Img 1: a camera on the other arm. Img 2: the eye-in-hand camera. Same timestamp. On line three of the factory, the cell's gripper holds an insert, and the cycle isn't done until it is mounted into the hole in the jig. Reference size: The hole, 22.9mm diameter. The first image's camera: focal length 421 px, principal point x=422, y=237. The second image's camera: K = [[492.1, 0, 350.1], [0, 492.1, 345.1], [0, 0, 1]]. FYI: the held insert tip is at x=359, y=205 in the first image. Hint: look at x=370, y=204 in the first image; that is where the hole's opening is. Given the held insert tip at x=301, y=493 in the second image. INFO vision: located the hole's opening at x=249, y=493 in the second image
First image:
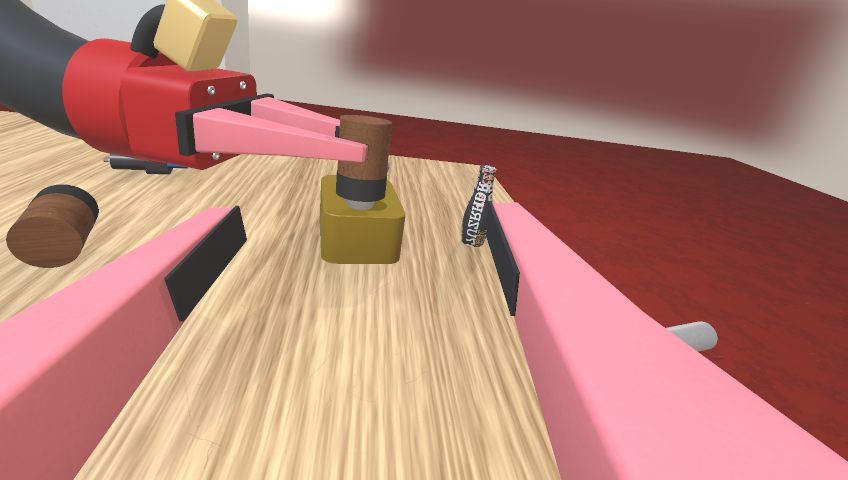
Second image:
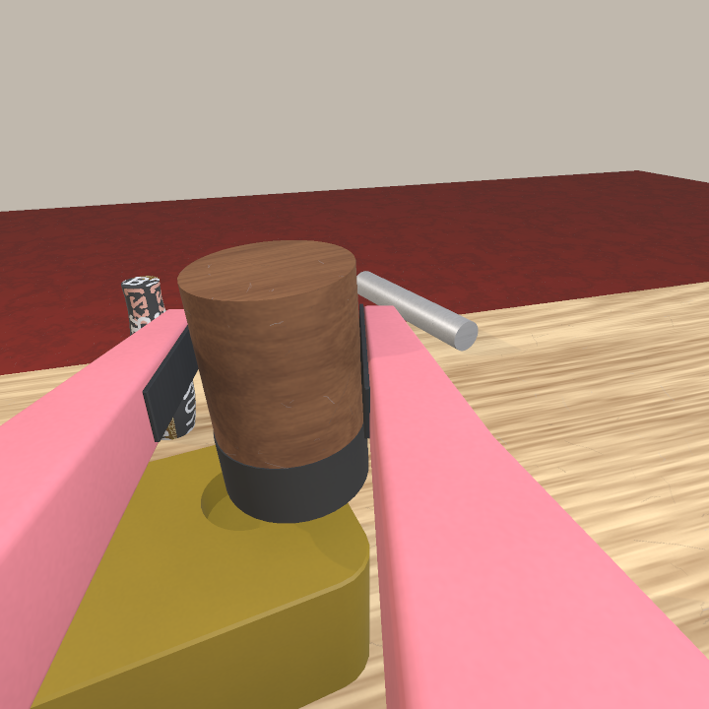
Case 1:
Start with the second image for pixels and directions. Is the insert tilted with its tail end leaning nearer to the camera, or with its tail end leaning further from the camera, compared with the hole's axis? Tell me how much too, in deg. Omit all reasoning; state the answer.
nearer, 1°

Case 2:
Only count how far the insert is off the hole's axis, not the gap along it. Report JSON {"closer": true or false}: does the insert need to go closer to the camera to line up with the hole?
{"closer": false}

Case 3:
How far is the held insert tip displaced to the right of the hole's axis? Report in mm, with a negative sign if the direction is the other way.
+12
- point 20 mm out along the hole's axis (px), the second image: x=239, y=426
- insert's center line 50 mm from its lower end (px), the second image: x=272, y=295
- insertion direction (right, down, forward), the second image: [0.02, 0.89, 0.46]
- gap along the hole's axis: 3 mm
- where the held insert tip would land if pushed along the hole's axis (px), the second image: x=302, y=504
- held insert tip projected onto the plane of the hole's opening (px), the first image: x=359, y=210

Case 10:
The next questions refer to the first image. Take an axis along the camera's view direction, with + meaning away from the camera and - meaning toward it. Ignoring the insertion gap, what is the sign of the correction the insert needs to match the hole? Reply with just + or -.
+
